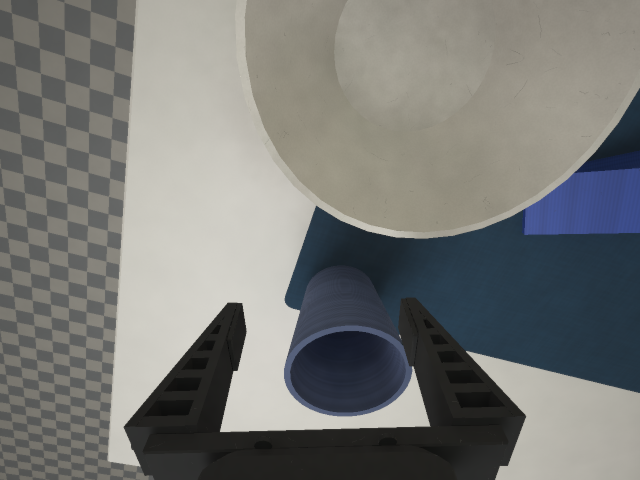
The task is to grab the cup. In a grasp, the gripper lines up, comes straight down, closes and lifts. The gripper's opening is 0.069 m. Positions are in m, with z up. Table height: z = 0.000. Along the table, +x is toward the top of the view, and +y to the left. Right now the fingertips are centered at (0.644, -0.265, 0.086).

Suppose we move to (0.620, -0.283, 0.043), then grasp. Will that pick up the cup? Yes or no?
No

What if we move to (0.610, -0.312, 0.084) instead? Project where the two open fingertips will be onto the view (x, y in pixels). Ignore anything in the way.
(347, 366) and (485, 362)

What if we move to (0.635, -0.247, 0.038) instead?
(228, 274) and (348, 271)

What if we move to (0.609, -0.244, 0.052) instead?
(224, 325) and (344, 322)

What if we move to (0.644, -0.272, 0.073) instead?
(263, 298) and (407, 294)
